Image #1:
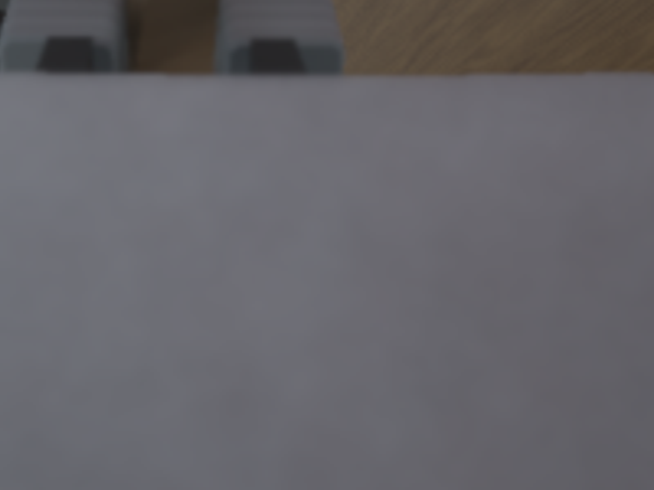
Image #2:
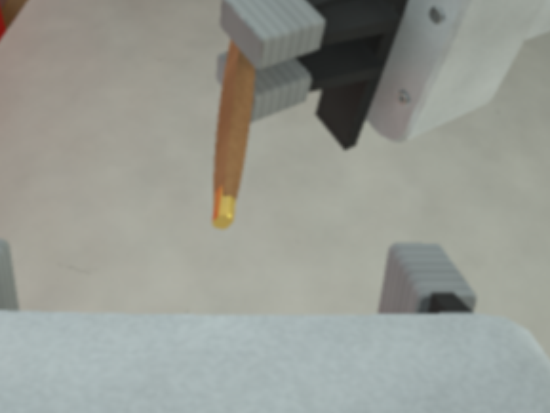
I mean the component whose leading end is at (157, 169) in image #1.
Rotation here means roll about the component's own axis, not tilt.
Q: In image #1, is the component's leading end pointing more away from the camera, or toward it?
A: away
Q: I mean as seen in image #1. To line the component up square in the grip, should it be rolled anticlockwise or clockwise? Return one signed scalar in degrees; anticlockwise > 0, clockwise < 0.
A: -20
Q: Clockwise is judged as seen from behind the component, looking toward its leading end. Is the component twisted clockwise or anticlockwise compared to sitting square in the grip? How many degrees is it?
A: anticlockwise, 20 degrees
